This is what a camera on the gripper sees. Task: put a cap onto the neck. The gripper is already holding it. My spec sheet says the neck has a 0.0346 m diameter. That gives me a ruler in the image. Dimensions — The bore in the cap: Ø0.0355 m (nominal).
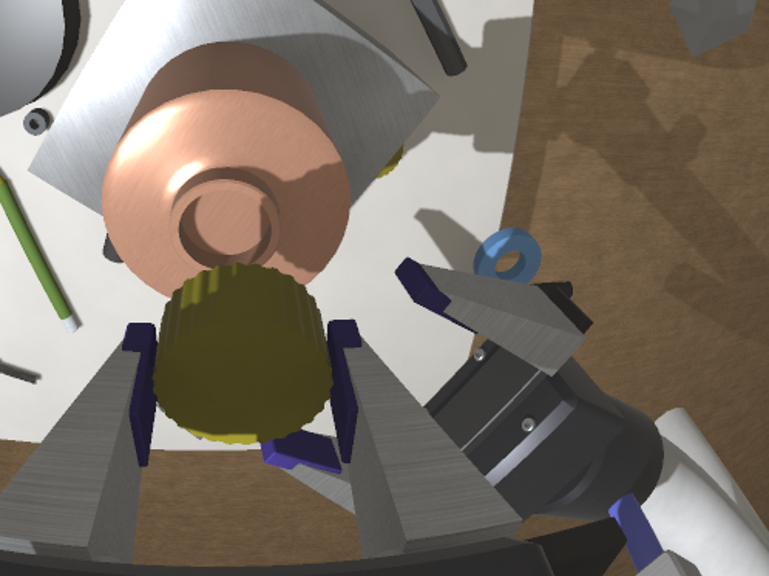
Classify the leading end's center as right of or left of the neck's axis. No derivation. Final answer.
right
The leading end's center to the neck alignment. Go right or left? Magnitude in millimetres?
4.6 mm left
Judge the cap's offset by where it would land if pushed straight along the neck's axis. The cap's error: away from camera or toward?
Away from the camera.
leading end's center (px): [241, 329]
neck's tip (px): [225, 231]
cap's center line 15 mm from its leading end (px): [242, 371]
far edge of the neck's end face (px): [225, 276]
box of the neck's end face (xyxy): [171, 182, 279, 276]
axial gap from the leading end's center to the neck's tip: 42.7 mm
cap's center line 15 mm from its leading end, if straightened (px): [242, 371]
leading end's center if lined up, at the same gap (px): [222, 320]
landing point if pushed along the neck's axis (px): [240, 239]
